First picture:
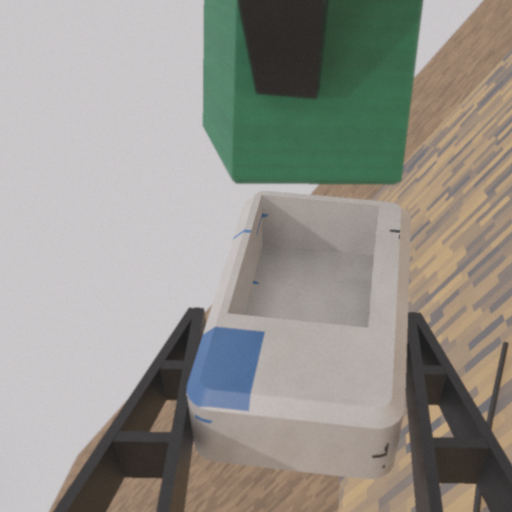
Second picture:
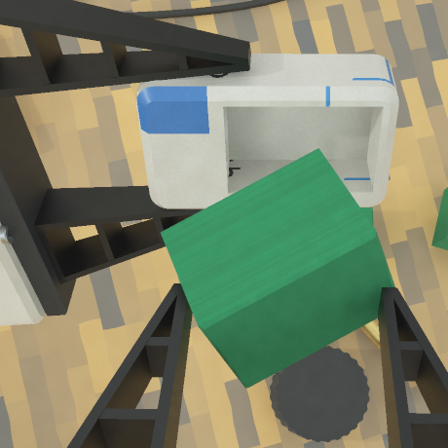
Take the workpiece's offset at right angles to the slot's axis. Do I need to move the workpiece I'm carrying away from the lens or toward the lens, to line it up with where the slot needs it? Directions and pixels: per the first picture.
I need to move it away from the lens.

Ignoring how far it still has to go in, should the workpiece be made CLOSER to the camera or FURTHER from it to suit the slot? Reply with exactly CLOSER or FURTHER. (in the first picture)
FURTHER

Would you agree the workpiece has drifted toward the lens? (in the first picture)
Yes

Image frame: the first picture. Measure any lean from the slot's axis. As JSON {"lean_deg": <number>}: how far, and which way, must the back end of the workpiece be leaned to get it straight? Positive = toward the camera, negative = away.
{"lean_deg": 19.5}

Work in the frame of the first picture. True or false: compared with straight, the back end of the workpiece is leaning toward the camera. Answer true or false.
false

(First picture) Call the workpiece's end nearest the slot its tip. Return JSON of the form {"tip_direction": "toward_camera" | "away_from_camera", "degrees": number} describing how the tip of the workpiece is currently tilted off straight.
{"tip_direction": "toward_camera", "degrees": 19.5}

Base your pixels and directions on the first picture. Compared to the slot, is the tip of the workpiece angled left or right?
Left.

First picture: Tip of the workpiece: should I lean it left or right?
Right.

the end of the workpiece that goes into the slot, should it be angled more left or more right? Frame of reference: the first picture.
right

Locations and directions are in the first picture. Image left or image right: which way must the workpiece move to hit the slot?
Image right
